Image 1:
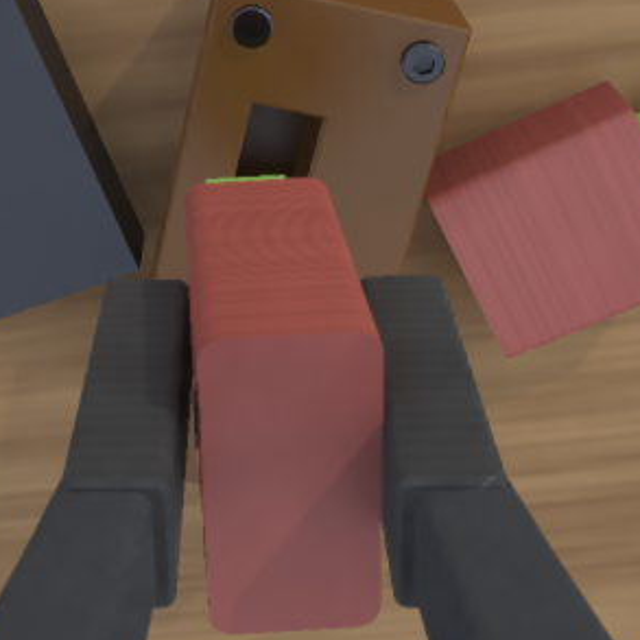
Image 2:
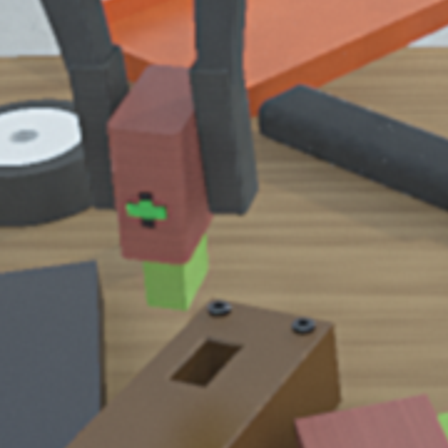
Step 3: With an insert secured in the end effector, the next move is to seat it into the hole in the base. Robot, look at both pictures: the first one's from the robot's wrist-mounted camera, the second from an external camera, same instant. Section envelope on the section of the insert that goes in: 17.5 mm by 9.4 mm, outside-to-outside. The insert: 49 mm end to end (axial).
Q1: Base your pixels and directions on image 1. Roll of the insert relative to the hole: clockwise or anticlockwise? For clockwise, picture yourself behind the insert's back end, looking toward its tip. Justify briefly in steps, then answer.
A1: Across its tip, its midline runs from (210, 240) to (282, 236)
Matched to the hole, that would run from (211, 232) to (281, 244)
So it's rolled about 14° anticlockwise
Answer: anticlockwise
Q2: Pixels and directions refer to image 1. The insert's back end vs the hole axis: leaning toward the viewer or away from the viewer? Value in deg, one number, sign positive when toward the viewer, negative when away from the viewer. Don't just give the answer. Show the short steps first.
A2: Tip at (246, 238)
30 mm back along its center line: (271, 371)
If it were straight, that would be at (247, 369)
The difference has a component of 3.5 px away from the viewer
At about 8.65 px/mm, that's 3.5 / 8.65 = 0.4 mm
Its back end leans asin(0.4 / 30) = 1° that way, so its tip points toward the viewer
Answer: -1
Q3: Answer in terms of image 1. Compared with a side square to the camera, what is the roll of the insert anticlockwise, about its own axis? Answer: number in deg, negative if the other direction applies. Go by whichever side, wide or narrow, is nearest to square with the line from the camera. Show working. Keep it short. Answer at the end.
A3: Across its tip, its midline runs from (210, 240) to (282, 236)
Square to the camera, that would run from (211, 245) to (282, 232)
So it's rolled about 8° clockwise
Answer: -8
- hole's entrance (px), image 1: (272, 171)
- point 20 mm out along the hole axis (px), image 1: (276, 234)
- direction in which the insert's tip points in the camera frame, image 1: [-0.03, -0.33, 0.94]
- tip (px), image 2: (178, 288)
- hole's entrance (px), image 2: (205, 361)
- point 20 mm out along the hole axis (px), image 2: (194, 289)
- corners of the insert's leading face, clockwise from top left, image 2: (169, 267), (206, 271), (186, 311), (148, 306)
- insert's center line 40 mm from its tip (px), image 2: (166, 134)
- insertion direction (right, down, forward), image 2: [0.05, 0.82, 0.57]
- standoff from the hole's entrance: 20.3 mm
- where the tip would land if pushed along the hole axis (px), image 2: (189, 361)
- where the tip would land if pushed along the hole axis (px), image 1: (246, 175)
